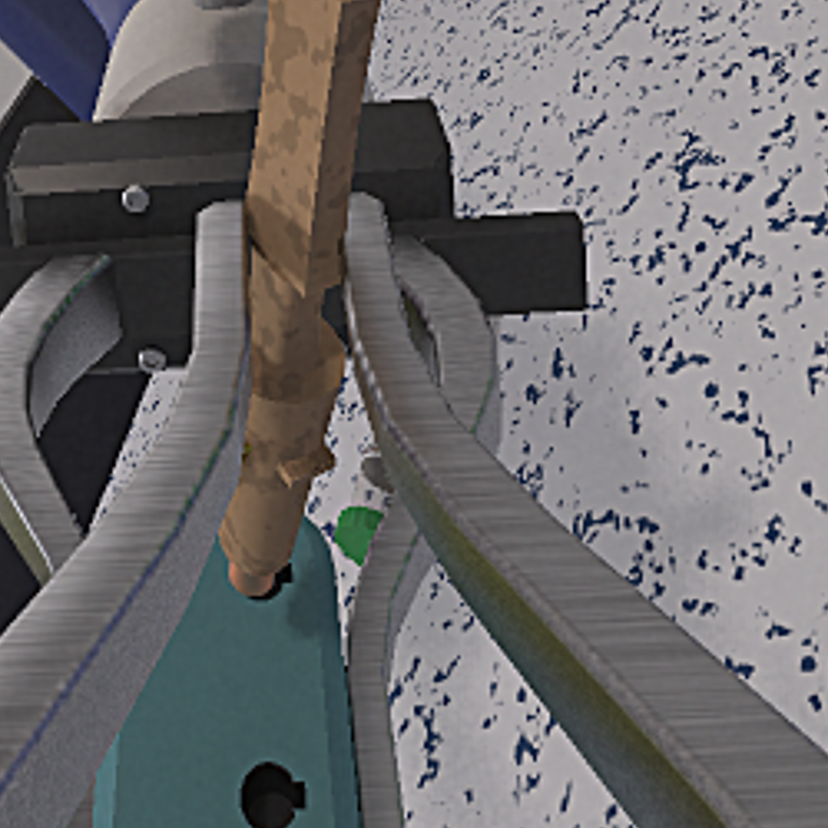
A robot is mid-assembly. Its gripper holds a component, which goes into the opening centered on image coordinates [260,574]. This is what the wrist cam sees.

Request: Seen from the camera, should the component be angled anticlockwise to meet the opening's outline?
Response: No
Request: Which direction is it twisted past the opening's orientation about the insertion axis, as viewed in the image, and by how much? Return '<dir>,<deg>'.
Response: counterclockwise,31
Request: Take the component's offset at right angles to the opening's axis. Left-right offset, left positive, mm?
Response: 1.0 mm
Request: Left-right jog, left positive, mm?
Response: -1.0 mm
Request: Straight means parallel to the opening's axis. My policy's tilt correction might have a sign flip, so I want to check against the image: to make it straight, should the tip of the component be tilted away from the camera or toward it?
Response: The tip should be tilted away from the camera.
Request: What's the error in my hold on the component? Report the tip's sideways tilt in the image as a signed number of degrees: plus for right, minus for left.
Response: -10°
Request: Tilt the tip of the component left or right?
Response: Right
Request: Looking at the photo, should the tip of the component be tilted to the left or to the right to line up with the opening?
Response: To the right.
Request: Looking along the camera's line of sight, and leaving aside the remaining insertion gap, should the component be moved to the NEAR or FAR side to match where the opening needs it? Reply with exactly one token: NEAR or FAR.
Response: FAR
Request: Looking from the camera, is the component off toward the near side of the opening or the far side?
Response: Near side
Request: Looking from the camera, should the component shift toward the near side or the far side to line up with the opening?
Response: Far side
